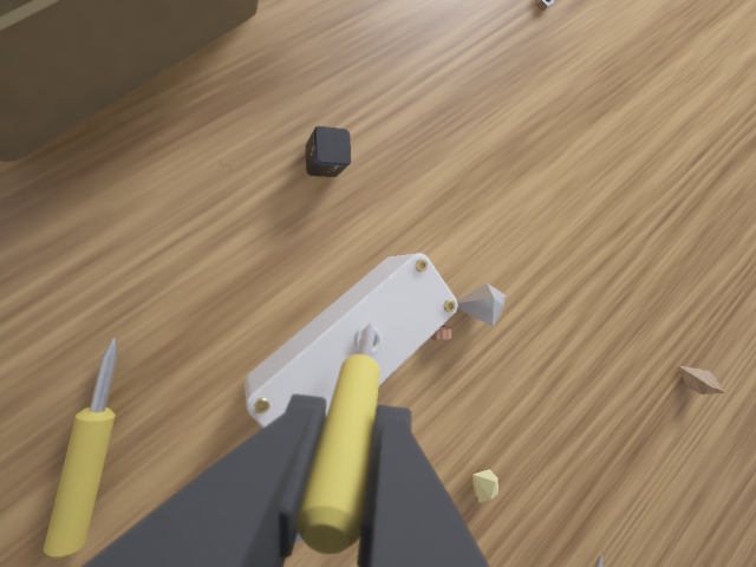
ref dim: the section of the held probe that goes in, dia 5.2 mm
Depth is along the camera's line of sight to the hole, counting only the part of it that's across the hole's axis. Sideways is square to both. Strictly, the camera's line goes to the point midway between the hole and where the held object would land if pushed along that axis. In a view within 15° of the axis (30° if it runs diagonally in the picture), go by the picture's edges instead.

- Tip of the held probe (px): (370, 323)
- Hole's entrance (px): (370, 341)
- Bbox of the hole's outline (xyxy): [362, 333, 377, 349]
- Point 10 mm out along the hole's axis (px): (378, 345)
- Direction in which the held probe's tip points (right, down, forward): [0.08, -0.39, 0.92]
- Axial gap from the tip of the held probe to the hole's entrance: 8 mm
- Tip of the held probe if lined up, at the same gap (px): (377, 344)
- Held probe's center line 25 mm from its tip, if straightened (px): (396, 333)
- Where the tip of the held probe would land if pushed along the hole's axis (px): (363, 321)
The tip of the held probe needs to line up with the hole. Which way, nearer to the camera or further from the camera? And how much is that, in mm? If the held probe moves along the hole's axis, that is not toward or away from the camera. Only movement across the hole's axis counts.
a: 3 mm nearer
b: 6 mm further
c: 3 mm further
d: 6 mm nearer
b
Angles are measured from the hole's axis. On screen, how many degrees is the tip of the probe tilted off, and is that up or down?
30°, up
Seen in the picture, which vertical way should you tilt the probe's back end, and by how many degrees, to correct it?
Up, 30°
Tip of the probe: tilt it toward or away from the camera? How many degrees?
Toward, 15°
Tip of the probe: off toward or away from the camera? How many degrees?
Away, 15°
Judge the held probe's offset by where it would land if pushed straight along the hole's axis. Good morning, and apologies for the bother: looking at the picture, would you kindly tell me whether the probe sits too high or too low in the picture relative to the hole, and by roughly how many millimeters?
Too high, by 6 mm
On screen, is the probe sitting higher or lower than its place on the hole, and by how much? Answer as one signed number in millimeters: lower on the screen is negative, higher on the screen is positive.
+6 mm
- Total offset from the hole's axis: 9 mm
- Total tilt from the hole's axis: 34 deg
